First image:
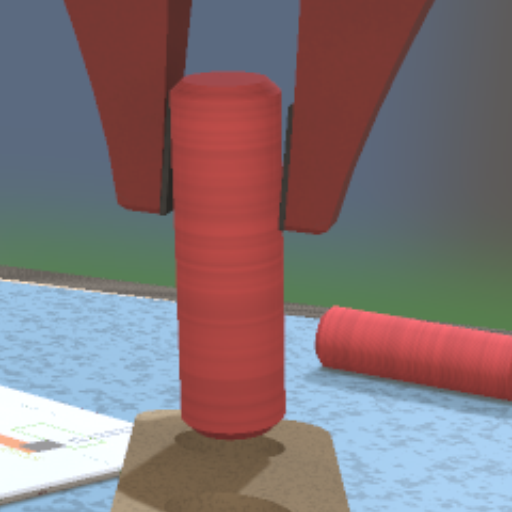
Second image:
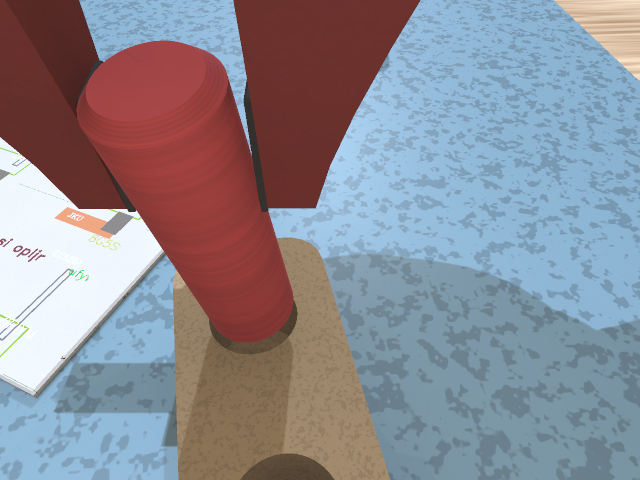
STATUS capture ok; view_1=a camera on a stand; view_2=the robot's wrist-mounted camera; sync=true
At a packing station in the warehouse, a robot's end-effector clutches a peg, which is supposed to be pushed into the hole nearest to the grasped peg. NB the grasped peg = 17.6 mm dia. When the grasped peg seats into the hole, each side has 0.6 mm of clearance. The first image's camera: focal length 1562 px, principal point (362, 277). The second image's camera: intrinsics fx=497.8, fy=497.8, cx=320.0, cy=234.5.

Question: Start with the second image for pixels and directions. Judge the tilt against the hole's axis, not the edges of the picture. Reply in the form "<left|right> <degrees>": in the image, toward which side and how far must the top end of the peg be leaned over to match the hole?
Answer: right 7
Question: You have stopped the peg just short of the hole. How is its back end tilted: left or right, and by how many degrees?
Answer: Left, 7°
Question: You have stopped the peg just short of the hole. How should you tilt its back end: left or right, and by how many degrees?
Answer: Right, 7°
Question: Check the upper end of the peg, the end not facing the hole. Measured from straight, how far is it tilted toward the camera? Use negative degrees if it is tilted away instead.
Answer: 9°
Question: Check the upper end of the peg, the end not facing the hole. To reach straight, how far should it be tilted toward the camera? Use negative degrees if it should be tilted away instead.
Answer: -9°
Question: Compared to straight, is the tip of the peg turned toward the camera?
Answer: No
